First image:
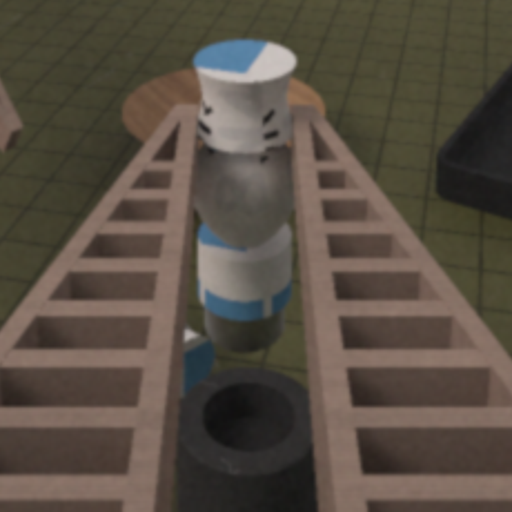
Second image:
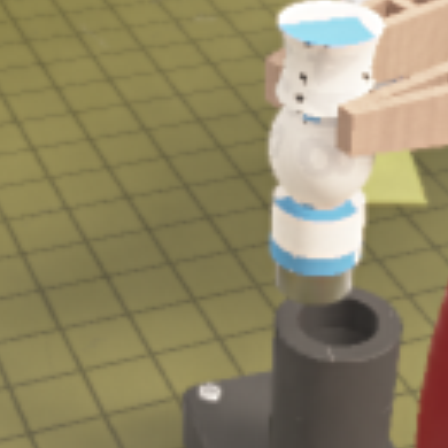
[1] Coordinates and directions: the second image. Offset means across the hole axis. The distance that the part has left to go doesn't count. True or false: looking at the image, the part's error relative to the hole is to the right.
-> False
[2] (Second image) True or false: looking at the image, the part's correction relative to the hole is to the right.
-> True
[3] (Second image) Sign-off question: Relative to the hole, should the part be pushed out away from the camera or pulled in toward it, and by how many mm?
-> Out away from the camera, 5 mm
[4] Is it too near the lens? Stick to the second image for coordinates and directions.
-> Yes
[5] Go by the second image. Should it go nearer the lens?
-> No
